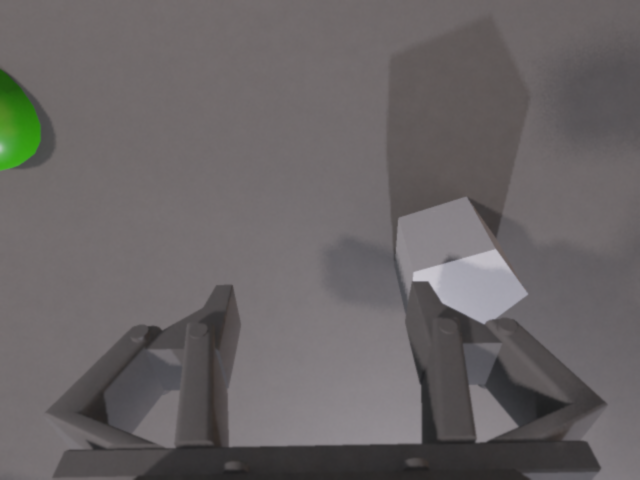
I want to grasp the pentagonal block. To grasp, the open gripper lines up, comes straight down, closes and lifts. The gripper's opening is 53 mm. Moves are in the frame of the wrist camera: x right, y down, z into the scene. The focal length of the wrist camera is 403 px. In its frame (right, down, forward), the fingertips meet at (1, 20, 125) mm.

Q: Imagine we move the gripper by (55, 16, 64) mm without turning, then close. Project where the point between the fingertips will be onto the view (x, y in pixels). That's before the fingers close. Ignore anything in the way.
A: (439, 316)

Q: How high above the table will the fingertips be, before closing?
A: 14 mm

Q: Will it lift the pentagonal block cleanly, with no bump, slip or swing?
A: No.

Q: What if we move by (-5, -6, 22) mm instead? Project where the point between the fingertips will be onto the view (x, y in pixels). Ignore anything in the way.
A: (307, 278)

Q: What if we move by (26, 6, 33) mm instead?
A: (387, 306)

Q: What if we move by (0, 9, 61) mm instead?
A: (321, 302)

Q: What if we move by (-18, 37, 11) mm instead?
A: (270, 409)

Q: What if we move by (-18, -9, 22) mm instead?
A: (272, 269)

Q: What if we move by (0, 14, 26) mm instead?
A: (322, 330)

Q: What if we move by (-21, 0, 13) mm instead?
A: (260, 298)

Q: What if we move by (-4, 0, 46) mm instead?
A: (312, 287)
